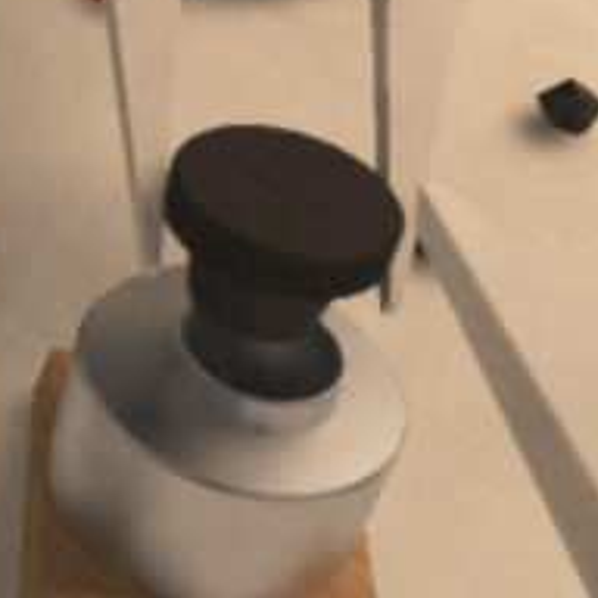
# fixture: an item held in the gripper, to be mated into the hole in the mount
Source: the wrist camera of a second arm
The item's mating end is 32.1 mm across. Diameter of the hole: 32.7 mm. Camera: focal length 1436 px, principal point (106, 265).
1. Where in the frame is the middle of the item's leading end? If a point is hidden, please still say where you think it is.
(252, 298)

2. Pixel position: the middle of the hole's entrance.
(265, 343)

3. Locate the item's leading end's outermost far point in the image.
(265, 263)

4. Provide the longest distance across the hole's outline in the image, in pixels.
163

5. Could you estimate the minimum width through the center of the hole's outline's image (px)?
100

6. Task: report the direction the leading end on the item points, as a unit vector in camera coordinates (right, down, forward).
[-0.20, 0.79, 0.58]

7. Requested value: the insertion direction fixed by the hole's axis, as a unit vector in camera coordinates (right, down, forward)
[-0.20, 0.77, 0.60]

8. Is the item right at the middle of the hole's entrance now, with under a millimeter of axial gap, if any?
No

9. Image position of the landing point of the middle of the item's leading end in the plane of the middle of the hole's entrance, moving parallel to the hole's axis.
(238, 339)

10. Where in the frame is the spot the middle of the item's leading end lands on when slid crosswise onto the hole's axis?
(279, 303)
